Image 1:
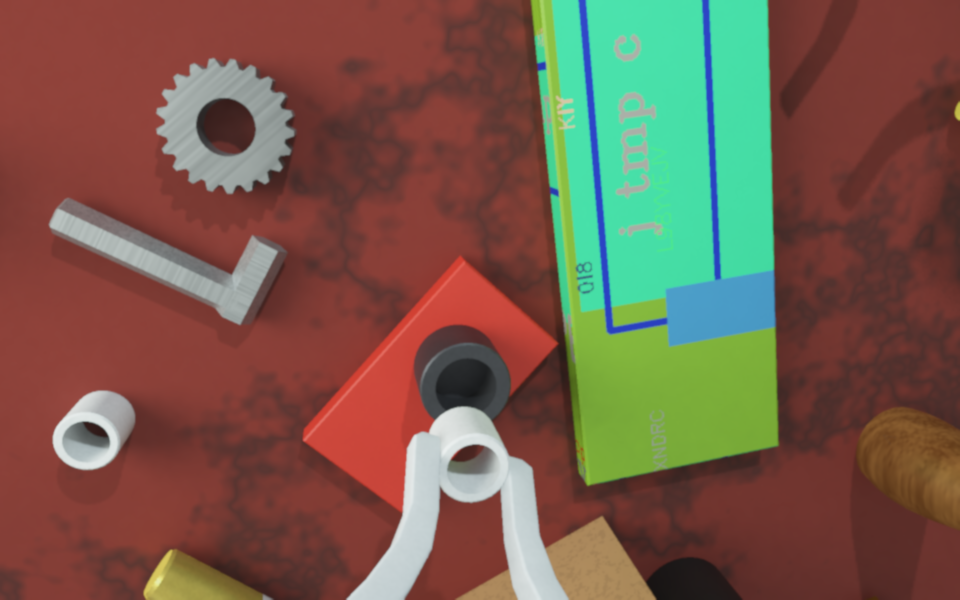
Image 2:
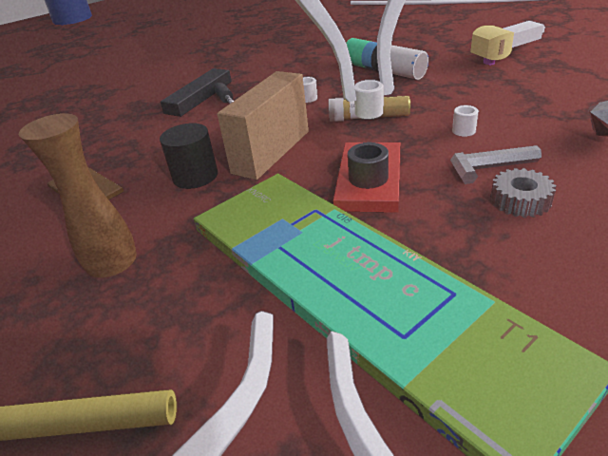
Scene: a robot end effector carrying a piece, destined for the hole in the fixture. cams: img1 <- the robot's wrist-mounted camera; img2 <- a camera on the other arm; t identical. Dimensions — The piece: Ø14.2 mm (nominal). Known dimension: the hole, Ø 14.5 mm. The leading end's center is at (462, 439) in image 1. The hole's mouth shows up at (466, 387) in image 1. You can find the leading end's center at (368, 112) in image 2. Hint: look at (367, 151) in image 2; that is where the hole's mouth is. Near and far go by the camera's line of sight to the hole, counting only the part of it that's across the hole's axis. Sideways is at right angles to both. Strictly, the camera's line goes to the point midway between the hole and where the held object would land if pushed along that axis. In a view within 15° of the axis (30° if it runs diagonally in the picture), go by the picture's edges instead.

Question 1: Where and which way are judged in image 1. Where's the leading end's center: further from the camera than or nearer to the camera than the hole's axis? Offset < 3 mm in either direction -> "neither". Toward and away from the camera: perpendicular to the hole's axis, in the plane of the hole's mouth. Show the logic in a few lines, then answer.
Image 1: leading end at (462, 439), hole at (466, 387)
Image 2: leading end at (368, 112), hole at (367, 151)
Let g be the gap along the axis, d the offset away from image 1's camera, and s the offset to the right in image 1
s ≈ -5.1 mm
In image 1 it looks 9.3 mm out along the axis: 0.38 g + 0.92 d + 0.03 s = 9.3
In image 2 it looks 19.9 mm out along the axis: 0.87 g + 0.26 d - 0.43 s = 19.9
Solving: g = 19.7 mm, d = 2.1 mm
Answer: neither
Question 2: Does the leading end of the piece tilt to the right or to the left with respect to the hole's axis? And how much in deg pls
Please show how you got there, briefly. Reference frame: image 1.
Leading end at (462, 439)
10 mm back along its center line: (470, 459)
If it were straight, that would be at (470, 460)
The difference has a component of 0.4 px to the right
At about 5.14 px/mm, that's 0.4 / 5.14 = 0.1 mm
Its back end leans asin(0.1 / 10) = 1° that way, so its leading end points to the left
Answer: left, 1°
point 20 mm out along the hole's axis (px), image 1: (481, 421)
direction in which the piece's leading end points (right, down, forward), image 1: [-0.18, -0.23, 0.96]
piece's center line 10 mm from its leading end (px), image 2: (368, 93)
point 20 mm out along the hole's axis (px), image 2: (367, 116)
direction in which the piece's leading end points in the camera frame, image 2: [0.09, 0.77, 0.63]
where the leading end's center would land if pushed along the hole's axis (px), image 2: (369, 146)
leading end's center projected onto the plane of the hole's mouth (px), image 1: (449, 403)
